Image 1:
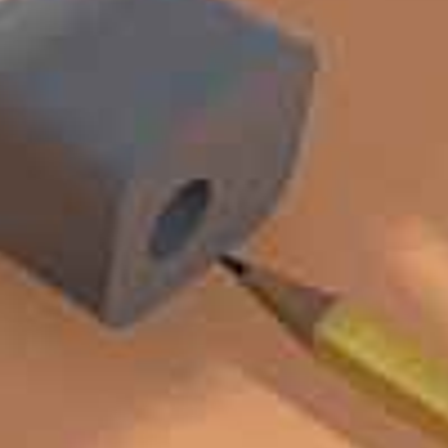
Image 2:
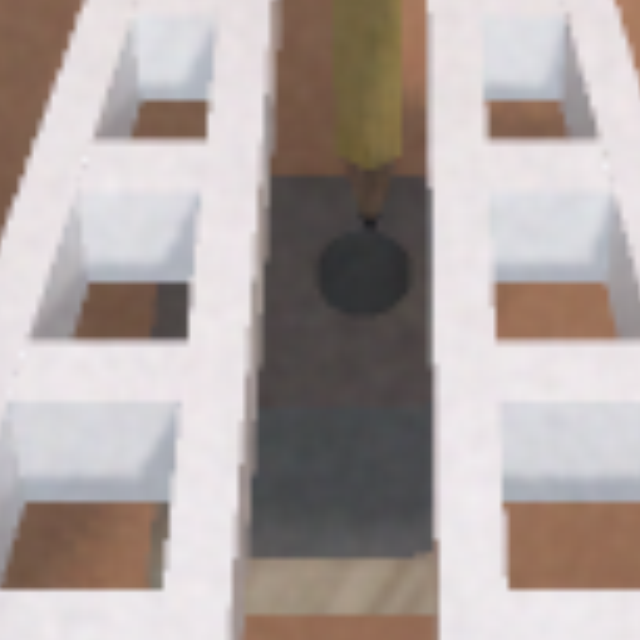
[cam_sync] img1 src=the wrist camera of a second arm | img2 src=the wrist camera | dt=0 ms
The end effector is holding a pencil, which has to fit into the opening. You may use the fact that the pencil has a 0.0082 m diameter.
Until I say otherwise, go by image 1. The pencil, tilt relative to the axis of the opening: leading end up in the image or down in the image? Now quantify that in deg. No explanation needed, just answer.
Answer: 0°
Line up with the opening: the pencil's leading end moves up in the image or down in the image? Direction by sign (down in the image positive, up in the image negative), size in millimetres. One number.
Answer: -1
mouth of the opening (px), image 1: [179, 220]
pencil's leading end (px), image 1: [220, 257]
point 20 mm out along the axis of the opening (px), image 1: [322, 312]
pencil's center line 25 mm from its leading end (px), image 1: [404, 375]
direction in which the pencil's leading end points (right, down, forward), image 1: [-0.72, -0.52, 0.45]
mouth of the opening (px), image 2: [363, 272]
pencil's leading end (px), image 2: [370, 229]
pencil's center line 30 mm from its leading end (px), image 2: [368, 42]
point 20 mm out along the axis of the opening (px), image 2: [362, 153]
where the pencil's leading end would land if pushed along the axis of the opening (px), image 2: [370, 268]
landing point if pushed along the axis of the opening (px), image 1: [174, 227]
